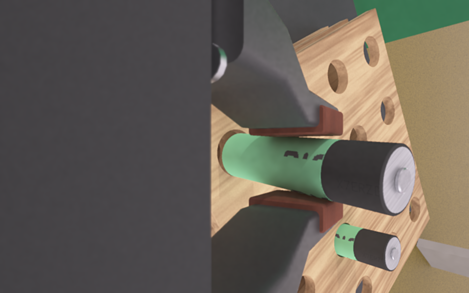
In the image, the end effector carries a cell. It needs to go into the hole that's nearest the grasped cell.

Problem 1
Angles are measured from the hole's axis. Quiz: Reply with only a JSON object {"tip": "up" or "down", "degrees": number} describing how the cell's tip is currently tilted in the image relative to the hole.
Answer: {"tip": "up", "degrees": 4.1}

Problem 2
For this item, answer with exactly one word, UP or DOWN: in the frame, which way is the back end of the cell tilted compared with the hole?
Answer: DOWN

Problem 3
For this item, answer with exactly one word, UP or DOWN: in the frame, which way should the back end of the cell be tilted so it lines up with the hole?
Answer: UP

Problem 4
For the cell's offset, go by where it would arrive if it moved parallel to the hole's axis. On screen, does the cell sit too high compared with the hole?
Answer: No
